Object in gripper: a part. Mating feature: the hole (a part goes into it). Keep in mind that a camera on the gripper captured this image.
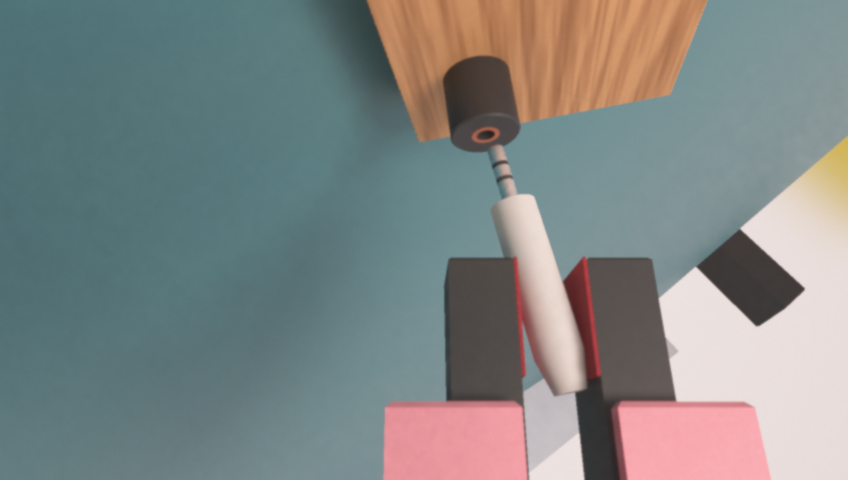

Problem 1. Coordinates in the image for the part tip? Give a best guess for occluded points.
[494, 147]
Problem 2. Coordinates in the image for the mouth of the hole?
[485, 135]
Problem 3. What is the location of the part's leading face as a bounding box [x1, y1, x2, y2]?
[489, 144, 500, 150]
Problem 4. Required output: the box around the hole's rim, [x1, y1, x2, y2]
[476, 129, 495, 140]
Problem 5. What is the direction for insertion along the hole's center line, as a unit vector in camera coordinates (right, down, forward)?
[-0.10, -0.92, 0.38]
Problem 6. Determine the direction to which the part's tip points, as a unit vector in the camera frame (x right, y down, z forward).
[-0.21, -0.91, 0.37]
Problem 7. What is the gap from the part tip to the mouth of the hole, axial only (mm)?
2.4 mm
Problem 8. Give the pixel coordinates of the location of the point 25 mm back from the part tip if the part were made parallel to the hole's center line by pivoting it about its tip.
[513, 256]
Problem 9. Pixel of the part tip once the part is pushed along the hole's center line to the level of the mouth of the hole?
[492, 138]
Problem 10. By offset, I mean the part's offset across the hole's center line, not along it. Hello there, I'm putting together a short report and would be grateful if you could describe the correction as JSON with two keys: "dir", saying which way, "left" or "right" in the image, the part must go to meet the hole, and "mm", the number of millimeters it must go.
{"dir": "left", "mm": 1.4}
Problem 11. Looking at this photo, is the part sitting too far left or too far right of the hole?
It's sitting too far right.
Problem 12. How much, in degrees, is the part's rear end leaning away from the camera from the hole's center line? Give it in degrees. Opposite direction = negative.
2
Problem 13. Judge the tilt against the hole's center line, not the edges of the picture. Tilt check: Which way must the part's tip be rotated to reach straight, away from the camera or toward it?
The tip must be rotated 2° away from the camera.
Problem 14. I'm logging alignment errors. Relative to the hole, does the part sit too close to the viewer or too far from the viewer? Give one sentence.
It sits too far from the viewer.
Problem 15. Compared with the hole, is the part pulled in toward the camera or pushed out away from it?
Pushed out
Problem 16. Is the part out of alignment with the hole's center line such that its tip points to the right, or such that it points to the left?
Left
